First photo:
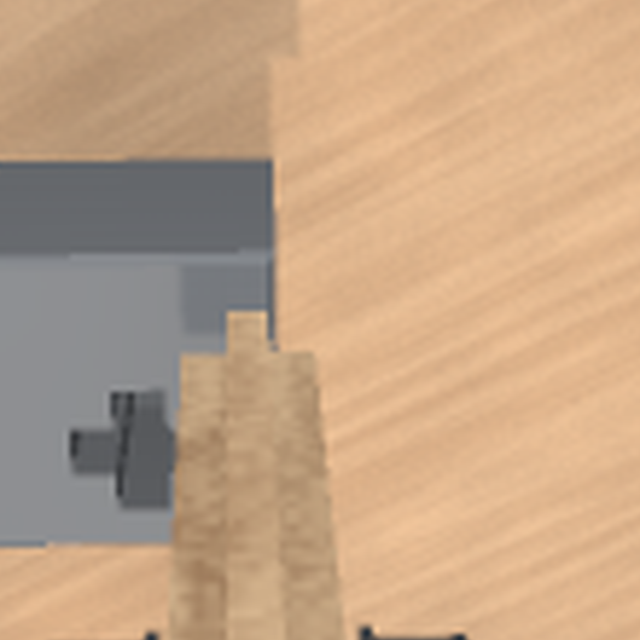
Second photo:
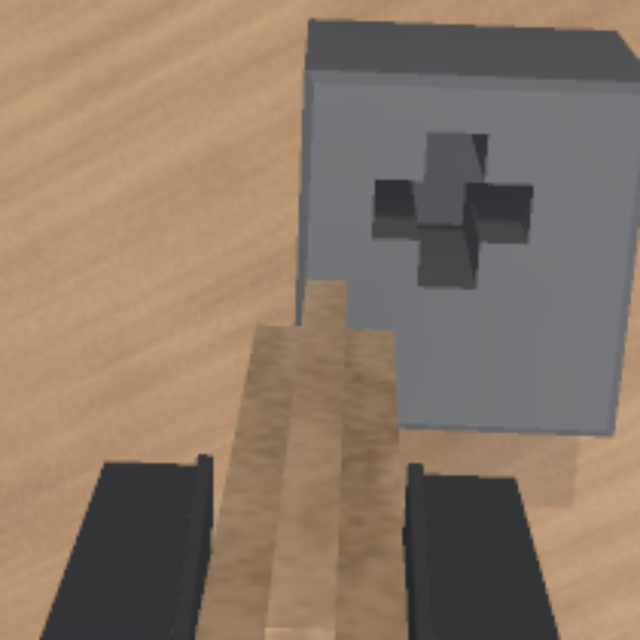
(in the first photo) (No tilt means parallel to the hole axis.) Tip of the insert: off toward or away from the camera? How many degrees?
Toward, 2°
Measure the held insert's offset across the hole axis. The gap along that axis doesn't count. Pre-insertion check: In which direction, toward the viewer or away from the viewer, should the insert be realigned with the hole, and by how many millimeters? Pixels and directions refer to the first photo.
Away from the viewer, 13.8 mm
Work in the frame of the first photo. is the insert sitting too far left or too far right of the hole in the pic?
too far right
